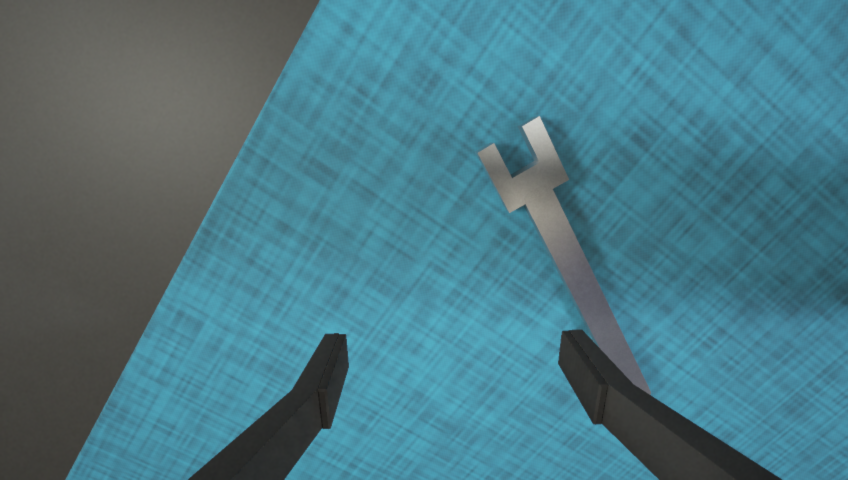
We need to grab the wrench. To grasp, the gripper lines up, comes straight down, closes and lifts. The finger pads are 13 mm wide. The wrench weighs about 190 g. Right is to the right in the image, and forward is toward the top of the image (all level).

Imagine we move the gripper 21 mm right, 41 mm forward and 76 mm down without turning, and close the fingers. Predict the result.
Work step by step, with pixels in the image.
Open fingertips: (415, 185) and (554, 183)
Their height above the table: 3 mm
Way in: a finger hits the wrench at (562, 172).
Answer: A finger hits the wrench on the way in.
